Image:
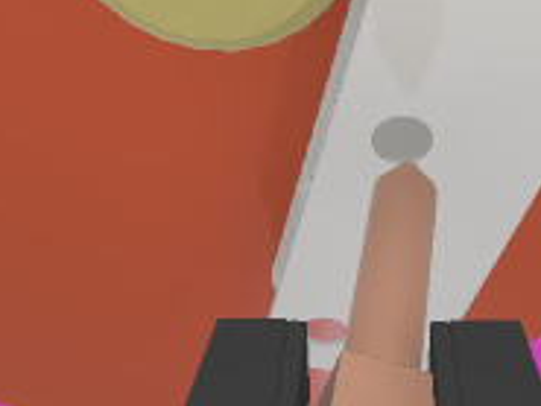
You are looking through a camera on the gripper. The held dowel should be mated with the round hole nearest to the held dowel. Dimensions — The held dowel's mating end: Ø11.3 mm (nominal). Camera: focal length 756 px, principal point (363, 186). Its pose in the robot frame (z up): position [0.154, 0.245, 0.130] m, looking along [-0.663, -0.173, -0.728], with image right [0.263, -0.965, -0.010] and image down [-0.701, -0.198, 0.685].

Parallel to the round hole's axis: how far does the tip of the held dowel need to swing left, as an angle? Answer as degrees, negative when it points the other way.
7

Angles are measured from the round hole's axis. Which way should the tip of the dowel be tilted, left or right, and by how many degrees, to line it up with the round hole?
Left, 7 degrees

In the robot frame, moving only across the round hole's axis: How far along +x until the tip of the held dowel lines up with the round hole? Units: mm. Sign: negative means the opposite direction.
-0.2

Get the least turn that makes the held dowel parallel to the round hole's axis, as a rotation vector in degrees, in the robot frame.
[7, 2, 0]

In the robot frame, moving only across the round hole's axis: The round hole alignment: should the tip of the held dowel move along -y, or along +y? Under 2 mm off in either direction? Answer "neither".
neither

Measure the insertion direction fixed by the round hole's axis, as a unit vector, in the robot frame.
[0.00, 0.00, -1.00]

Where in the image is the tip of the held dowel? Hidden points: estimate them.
(408, 167)

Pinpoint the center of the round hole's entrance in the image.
(402, 140)

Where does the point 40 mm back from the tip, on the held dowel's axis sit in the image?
(382, 353)

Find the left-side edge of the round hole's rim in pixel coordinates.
(371, 142)

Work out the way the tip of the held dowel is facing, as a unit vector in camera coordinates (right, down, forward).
[0.14, -0.68, 0.72]

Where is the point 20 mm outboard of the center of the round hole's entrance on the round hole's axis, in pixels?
(405, 216)

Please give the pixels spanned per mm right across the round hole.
5.3

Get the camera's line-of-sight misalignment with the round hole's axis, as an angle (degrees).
40°

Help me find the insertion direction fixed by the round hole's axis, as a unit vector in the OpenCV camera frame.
[0.01, -0.69, 0.73]

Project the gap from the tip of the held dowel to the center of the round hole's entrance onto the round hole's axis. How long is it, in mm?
7.6 mm

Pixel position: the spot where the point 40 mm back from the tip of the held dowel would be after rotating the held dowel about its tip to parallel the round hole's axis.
(418, 356)

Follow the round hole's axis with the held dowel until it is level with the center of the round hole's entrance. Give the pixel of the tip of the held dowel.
(407, 140)
